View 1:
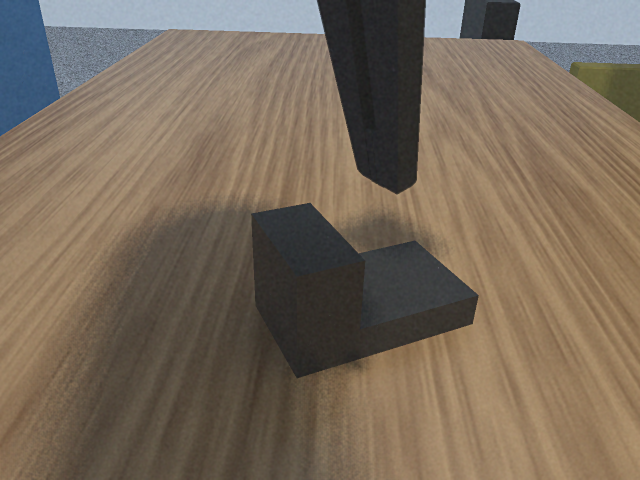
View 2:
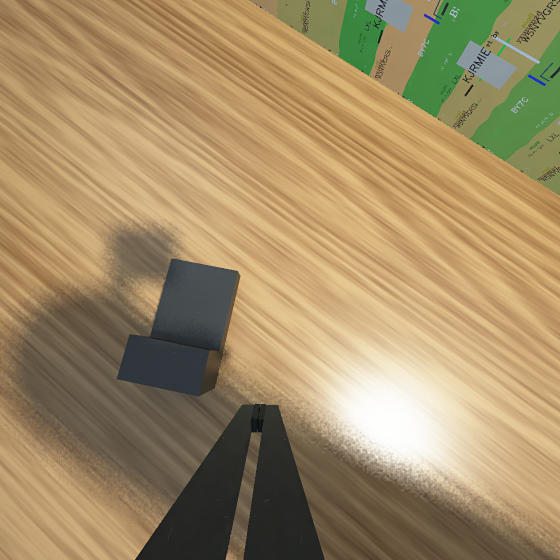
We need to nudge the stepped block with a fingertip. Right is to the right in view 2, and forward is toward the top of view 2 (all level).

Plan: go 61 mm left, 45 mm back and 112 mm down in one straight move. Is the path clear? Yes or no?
No
